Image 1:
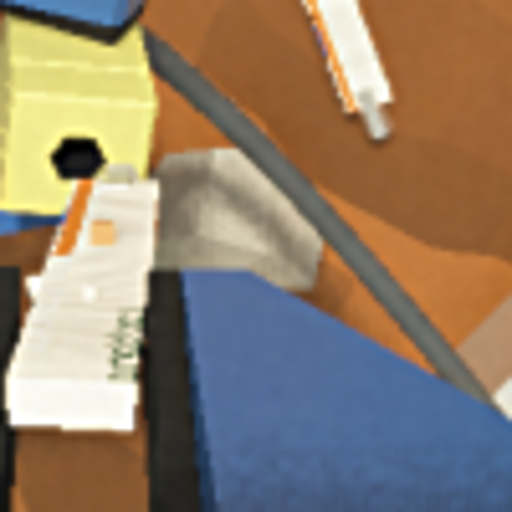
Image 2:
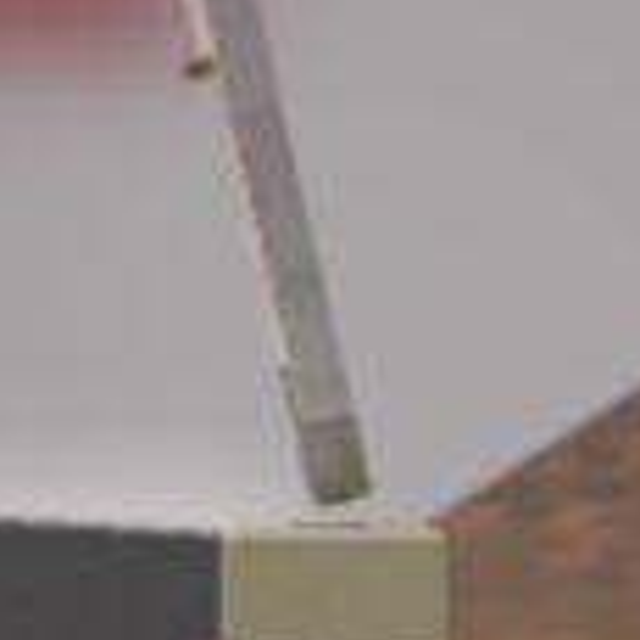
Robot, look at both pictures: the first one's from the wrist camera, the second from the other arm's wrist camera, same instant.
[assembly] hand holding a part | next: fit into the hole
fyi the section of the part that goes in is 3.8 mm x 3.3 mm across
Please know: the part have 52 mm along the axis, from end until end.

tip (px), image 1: (120, 182)
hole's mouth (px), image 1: (77, 159)
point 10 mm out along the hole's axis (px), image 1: (85, 218)
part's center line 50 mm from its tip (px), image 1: (72, 393)
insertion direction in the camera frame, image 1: [-0.02, -0.42, 0.91]
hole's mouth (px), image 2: (327, 526)
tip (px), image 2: (341, 499)
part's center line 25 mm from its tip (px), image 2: (231, 40)
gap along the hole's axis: 1 mm
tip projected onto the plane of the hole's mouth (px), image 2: (342, 524)
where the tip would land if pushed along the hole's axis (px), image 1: (118, 174)
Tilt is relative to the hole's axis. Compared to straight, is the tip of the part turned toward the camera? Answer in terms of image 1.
No
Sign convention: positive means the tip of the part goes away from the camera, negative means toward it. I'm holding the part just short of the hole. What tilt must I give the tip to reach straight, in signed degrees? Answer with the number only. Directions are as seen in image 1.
-16
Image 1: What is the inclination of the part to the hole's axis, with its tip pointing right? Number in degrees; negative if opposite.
5
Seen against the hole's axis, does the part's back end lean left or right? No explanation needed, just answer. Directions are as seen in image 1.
left
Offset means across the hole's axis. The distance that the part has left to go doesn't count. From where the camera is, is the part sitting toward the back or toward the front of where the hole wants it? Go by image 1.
back
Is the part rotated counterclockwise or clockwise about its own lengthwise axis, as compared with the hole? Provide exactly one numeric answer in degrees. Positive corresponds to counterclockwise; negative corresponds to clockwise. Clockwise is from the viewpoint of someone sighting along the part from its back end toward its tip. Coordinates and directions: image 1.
6
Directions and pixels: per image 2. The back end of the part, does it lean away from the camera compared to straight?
No
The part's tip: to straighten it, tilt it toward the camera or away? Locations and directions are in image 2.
Toward, by 11°.
